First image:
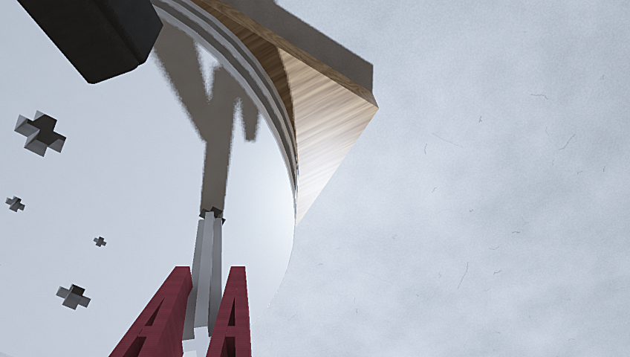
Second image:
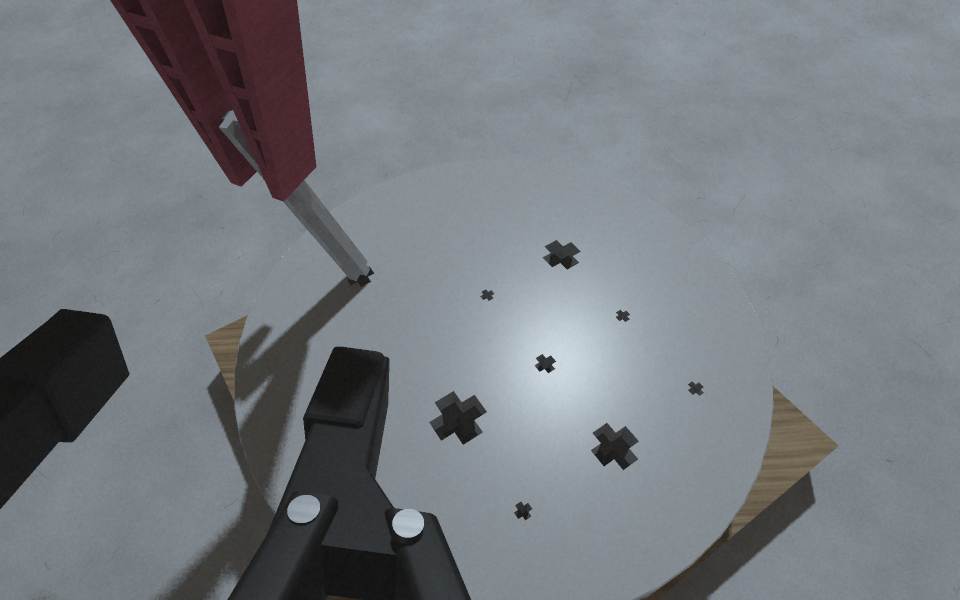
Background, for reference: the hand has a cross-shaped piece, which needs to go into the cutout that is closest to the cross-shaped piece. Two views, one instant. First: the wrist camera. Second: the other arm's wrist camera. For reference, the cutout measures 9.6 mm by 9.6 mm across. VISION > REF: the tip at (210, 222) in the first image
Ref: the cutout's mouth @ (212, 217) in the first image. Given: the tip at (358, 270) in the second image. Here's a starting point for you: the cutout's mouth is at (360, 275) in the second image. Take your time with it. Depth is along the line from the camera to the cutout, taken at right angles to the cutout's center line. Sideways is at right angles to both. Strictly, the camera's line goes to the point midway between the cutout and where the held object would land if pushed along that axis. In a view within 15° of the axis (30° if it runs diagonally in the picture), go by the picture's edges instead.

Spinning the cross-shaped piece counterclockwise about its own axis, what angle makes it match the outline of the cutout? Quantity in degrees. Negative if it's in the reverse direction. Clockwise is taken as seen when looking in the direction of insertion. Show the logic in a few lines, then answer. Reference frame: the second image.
Across its tip, its midline runs from (353, 280) to (364, 260)
Matched to the cutout, that would run from (349, 277) to (368, 263)
So it's rolled about 31° counterclockwise
=> -31
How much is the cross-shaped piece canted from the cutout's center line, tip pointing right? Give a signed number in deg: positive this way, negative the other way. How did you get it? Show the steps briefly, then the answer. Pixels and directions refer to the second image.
Tip at (358, 270)
50 mm back along its center line: (280, 174)
If it were straight, that would be at (326, 159)
The difference has a component of 48.5 px left
At about 3.61 px/mm, that's 48.5 / 3.61 = 13.4 mm
Its back end leans asin(13.4 / 50) = 16° that way, so its tip points right
=> 16
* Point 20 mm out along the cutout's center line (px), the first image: (200, 249)
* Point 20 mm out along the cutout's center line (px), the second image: (349, 238)
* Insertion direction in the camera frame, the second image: [0.02, 0.59, 0.81]
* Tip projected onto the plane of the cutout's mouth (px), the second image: (360, 275)
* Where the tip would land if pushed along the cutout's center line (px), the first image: (212, 218)
